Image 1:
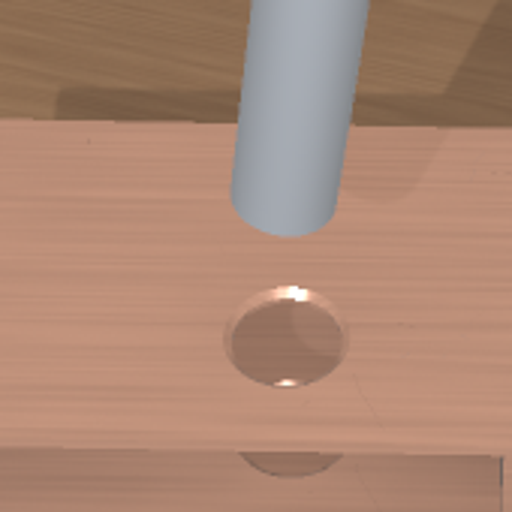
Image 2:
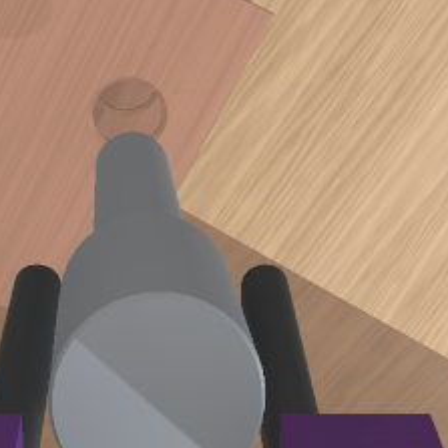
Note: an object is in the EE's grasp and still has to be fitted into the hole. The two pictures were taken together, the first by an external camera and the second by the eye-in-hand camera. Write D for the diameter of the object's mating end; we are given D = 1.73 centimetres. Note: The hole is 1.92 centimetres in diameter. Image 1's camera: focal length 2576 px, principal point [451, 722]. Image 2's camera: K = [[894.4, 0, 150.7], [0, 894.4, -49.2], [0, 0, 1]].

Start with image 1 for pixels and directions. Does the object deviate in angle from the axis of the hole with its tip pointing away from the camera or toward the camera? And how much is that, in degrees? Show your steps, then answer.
Tip at [283, 197]
30 mm back along its center line: [303, 54]
If it were straight, that would be at [275, 62]
The difference has a component of 8.4 px away from the camera
At about 4.83 px/mm, that's 8.4 / 4.83 = 1.7 mm
Its tail end leans asin(1.7 / 30) = 3° that way, so its tip points toward the camera
So: toward, 3°

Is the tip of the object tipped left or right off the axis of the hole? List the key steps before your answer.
Tip at [283, 197]
30 mm back along its center line: [303, 54]
If it were straight, that would be at [275, 62]
The difference has a component of 28.3 px right
At about 6.61 px/mm, that's 28.3 / 6.61 = 4.3 mm
Its tail end leans asin(4.3 / 30) = 8° that way, so its tip points left
So: left

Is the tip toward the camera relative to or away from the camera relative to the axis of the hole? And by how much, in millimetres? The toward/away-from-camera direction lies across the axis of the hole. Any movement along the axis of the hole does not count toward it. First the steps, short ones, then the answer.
Image 1: tip at [283, 197], hole at [286, 336]
Image 2: tip at [132, 168], hole at [127, 115]
Let g be the gap along the axis, d the offset away from image 1's camera, and s the offset to the right in image 1
s ≈ 0.9 mm
In image 1 it looks 22.2 mm out along the axis: 0.63 g + 0.78 d = 22.2
In image 2 it looks 0.1 mm across the axis (right is positive): -0.9 d + 0.43 s = 0.1
Solving: g = 34.8 mm, d = 0.3 mm
So: away, 0.3 mm

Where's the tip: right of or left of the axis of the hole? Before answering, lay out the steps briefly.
Tip at [283, 197], hole at [286, 336]
Gap along the axis ≈ 34.9 mm
Pushed straight in, it lands at [291, 335]
Its miss has a component of 5.0 px right
Scale that way ≈ 5.8 px/mm
Offset = 5.0 / 5.8 = 0.9 mm
So: right
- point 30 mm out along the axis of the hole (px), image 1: [279, 219]
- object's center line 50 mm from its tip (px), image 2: [141, 248]
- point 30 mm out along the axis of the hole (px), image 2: [131, 162]
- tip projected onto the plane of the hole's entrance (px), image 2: [127, 112]
